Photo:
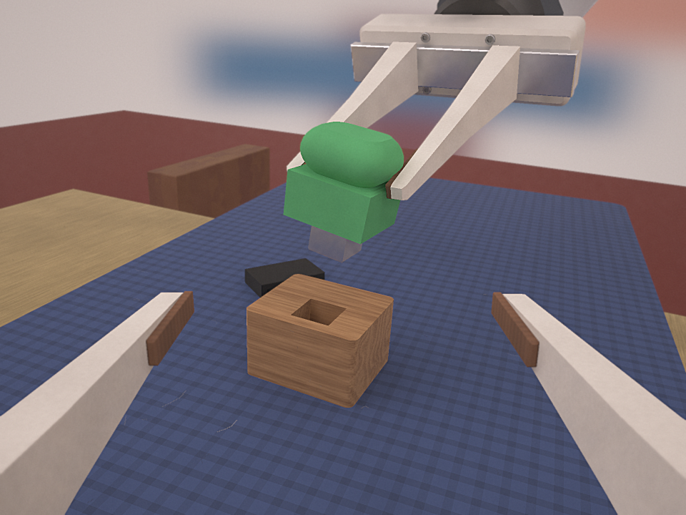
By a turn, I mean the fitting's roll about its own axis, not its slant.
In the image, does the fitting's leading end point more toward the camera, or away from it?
away
